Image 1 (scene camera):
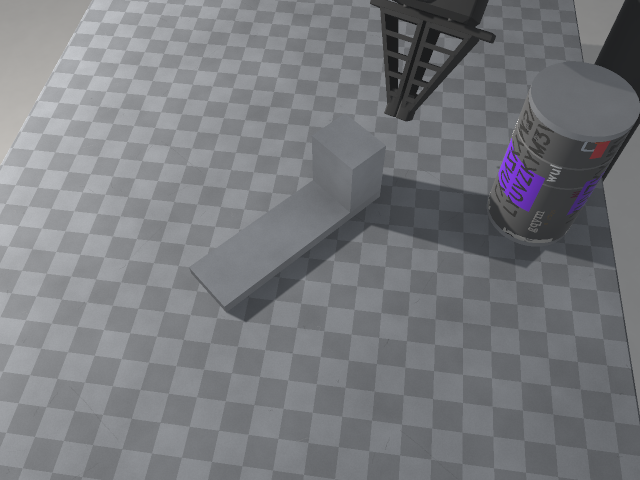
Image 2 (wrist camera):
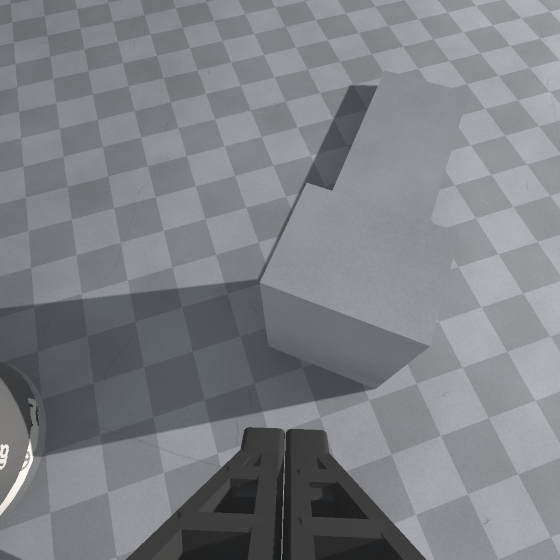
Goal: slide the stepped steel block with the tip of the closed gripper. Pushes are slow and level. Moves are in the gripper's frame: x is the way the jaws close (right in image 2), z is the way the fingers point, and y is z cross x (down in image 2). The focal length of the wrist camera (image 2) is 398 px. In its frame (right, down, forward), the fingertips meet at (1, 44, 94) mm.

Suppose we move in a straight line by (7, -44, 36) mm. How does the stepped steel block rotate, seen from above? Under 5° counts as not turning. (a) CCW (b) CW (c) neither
b
